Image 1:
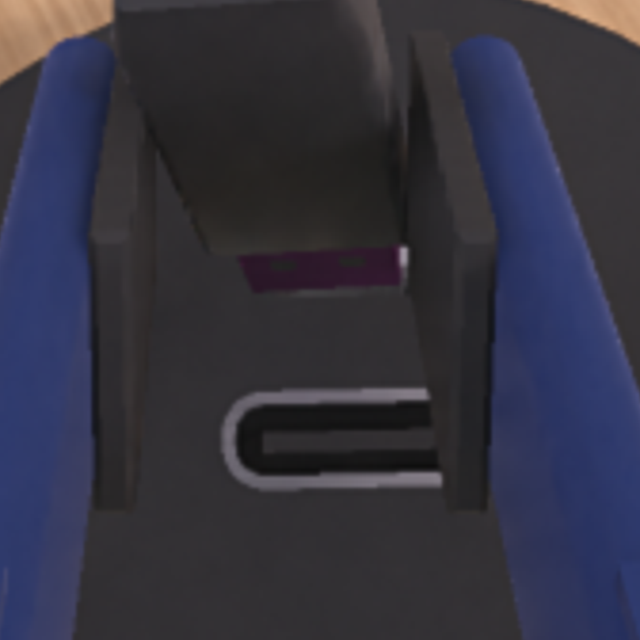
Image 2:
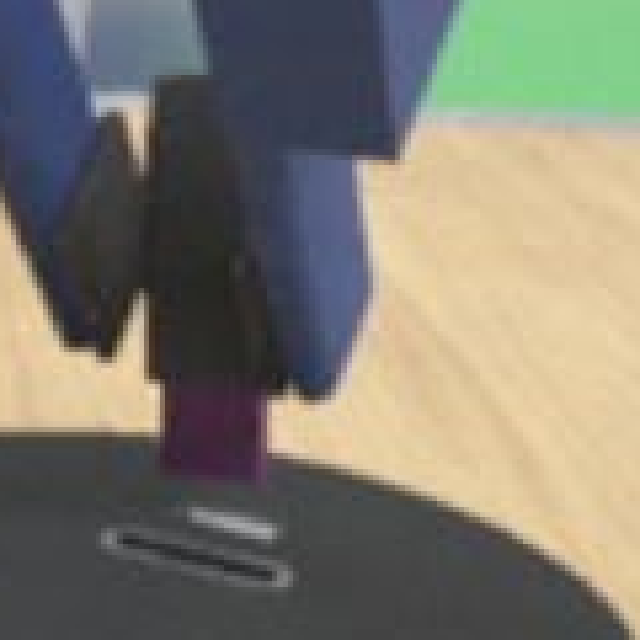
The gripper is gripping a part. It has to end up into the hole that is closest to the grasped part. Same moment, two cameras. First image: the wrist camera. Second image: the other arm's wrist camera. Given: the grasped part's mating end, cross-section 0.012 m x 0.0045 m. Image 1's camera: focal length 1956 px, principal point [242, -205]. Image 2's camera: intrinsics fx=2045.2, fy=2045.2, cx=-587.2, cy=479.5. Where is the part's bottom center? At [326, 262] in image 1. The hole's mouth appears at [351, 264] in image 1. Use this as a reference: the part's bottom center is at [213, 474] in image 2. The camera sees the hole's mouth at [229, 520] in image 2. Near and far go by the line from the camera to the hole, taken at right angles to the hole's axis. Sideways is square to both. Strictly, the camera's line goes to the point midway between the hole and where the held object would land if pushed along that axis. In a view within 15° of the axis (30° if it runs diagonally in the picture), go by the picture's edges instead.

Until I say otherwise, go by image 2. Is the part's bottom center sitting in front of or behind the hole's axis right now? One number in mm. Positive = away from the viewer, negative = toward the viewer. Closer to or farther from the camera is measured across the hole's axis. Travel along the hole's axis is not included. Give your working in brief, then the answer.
Image 2: bottom at [213, 474], hole at [229, 520]
Image 1: bottom at [326, 262], hole at [351, 264]
Let g be the gap along the axis, d the offset away from image 2's camera, and s the offset to the right in image 2
s ≈ -2.8 mm
In image 2 it looks 5.3 mm out along the axis: 0.93 g + 0.38 d = 5.3
In image 1 it looks -0.1 mm out along the axis: 0.33 g + 0.87 d + 0.37 s = -0.1
Solving: g = 6.2 mm, d = -1.3 mm
=> -1.3

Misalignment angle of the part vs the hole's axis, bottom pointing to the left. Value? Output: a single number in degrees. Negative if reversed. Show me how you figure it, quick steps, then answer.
Bottom at [213, 474]
30 mm back along its center line: [217, 234]
If it were straight, that would be at [253, 240]
The difference has a component of 36.2 px to the left
At about 8.99 px/mm, that's 36.2 / 8.99 = 4.0 mm
Its upper end leans asin(4.0 / 30) = 8° that way, so its bottom points to the right
=> -8

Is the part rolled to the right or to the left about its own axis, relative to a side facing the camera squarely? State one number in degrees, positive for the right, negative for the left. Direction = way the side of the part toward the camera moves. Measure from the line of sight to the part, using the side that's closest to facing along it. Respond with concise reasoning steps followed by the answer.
Across its bottom, its midline runs from [164, 469] to [263, 478]
Square to the camera, that would run from [162, 473] to [266, 474]
So it's rolled about 18° to the left
=> -18

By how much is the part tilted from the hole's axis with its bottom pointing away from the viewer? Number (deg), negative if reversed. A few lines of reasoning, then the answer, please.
If it were straight, the part would be seen about 69° from end-on
It's seen about 74° from end-on
Its upper end leans 74 - 69 = 5° away from the viewer, so its bottom points toward the viewer
=> -5
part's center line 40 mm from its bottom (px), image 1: [248, 26]
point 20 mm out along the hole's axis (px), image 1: [362, 174]
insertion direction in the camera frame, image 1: [0.01, 0.54, 0.84]
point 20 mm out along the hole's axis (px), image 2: [256, 369]
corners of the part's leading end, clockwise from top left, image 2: [158, 474], [171, 464], [269, 474], [258, 483]
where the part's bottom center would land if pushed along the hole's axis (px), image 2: [205, 520]
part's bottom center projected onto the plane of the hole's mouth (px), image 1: [324, 288]
